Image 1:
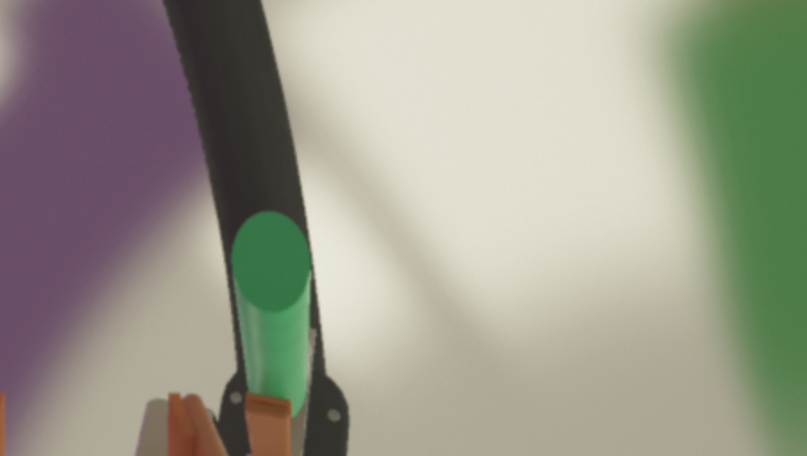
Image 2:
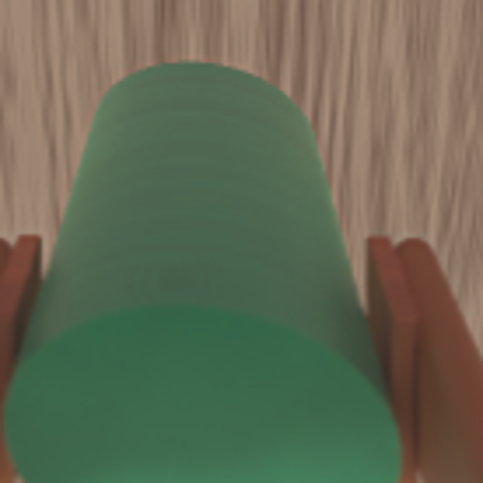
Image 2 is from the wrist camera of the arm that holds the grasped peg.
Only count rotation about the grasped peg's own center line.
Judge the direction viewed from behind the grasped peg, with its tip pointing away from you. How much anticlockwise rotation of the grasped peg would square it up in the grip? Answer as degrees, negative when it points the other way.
10

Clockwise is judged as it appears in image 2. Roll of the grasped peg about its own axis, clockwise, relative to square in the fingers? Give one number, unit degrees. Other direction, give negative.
10
